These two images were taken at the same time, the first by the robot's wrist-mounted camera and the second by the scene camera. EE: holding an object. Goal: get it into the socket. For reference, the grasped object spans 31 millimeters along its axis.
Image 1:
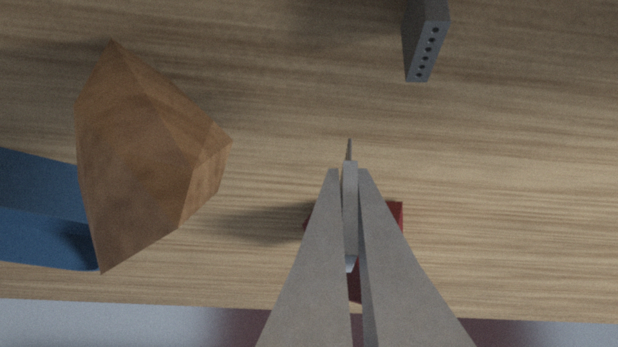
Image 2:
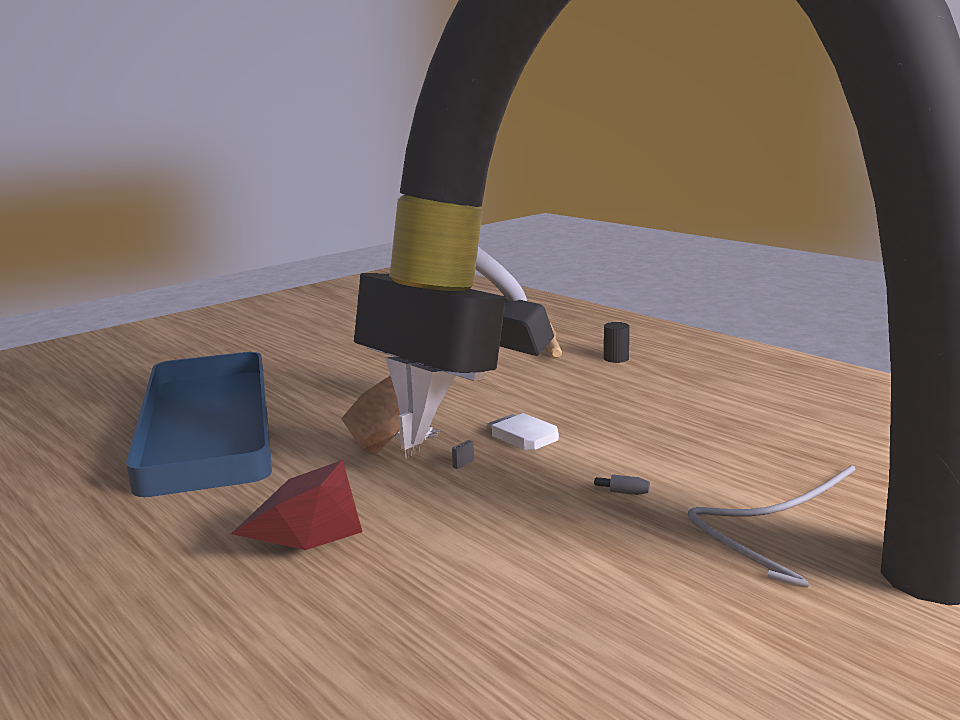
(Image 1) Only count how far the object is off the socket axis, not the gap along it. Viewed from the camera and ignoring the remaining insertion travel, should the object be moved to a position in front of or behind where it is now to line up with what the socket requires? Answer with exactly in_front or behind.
in_front
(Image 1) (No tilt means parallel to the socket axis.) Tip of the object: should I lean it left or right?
Left.
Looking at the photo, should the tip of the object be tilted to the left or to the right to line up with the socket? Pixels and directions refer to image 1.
To the left.
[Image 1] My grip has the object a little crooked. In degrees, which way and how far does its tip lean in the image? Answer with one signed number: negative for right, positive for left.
-1.5°
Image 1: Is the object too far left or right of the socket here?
left
